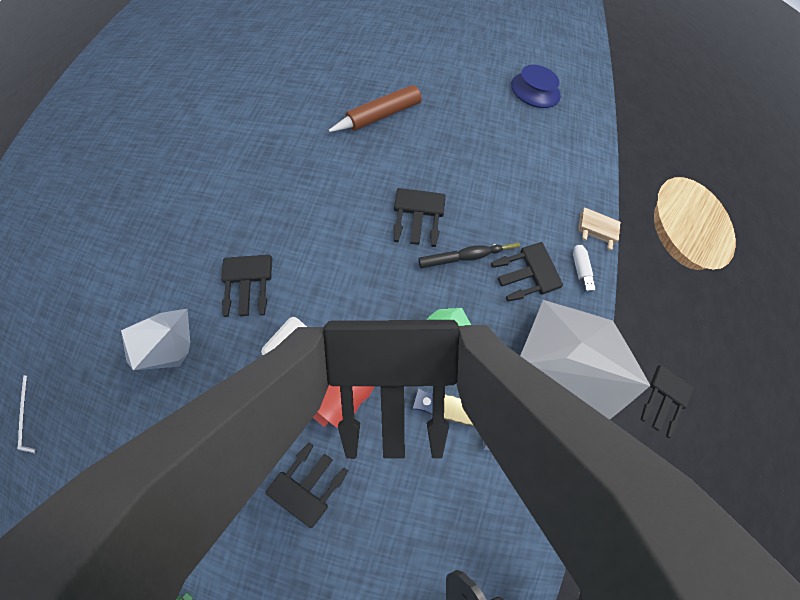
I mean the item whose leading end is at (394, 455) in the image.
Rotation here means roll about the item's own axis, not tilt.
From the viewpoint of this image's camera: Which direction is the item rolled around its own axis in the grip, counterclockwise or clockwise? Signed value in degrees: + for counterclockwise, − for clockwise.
+0.2
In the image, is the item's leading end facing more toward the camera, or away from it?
away
